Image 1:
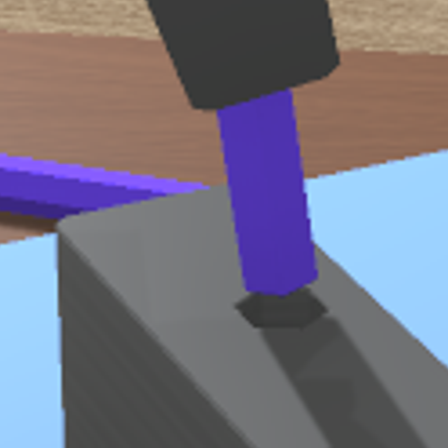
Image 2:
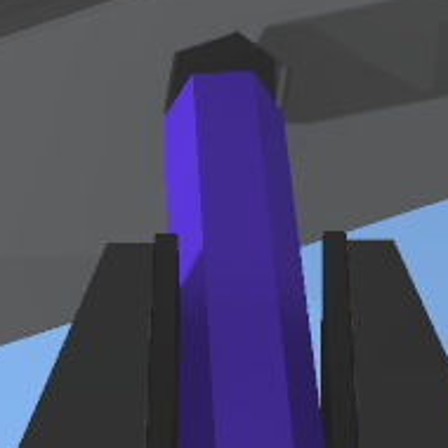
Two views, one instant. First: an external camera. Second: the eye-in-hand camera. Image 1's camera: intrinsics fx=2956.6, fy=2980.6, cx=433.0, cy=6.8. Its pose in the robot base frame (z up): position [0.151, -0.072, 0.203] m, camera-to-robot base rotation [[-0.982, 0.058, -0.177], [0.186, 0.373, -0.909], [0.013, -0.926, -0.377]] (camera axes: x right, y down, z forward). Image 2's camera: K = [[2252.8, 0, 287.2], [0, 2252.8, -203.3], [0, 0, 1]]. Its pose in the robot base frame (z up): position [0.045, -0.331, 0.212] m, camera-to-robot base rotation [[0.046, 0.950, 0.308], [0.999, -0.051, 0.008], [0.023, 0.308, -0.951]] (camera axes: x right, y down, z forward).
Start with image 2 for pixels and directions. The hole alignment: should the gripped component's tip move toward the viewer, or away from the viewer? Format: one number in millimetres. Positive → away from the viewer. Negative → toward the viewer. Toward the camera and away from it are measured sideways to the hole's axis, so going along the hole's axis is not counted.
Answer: -0.1

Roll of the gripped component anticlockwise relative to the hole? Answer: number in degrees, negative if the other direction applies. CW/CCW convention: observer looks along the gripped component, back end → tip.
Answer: -19

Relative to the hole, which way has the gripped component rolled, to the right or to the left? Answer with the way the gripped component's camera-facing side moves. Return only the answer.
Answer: Right

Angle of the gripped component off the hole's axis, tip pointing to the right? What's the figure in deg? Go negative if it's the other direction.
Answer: -3

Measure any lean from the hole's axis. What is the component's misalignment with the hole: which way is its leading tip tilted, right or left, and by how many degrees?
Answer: Left, 3 degrees

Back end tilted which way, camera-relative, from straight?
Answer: Away from the camera.

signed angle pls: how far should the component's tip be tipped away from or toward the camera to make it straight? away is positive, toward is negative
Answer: +7°
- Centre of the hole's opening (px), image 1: [282, 307]
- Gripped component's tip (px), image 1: [280, 278]
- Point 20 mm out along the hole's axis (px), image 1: [280, 124]
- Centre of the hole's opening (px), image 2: [227, 91]
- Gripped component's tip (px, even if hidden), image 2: [223, 112]
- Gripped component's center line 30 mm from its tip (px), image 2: [246, 392]
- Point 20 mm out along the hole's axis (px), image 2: [227, 227]
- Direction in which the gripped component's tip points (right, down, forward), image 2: [-0.07, -0.43, 0.90]
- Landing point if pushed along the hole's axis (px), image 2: [223, 93]
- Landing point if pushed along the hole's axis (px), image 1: [280, 305]

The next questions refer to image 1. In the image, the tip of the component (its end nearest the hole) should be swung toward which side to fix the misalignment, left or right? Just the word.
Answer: left

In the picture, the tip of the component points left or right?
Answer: right

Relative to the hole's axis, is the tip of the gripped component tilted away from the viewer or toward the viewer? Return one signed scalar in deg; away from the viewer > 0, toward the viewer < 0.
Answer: 3
